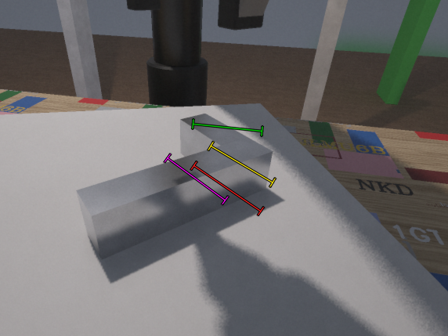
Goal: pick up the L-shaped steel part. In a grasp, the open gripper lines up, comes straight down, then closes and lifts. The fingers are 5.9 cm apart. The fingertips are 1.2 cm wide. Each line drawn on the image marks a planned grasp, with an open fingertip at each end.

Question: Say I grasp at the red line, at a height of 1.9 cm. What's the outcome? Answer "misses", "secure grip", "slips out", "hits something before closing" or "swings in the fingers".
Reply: secure grip
